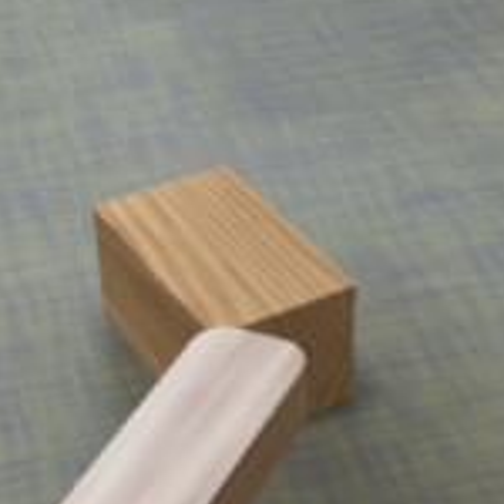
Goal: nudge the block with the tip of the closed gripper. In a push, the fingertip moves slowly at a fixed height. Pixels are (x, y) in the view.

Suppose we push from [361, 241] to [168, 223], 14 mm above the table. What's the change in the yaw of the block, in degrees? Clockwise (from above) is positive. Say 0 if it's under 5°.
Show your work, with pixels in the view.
In the view, it goes mostly left.
The center of mass is at [222, 300].
The push's line passes above the center of mass.
Pushing left, above the center of mass, turns it counterclockwise.
Answer: -23
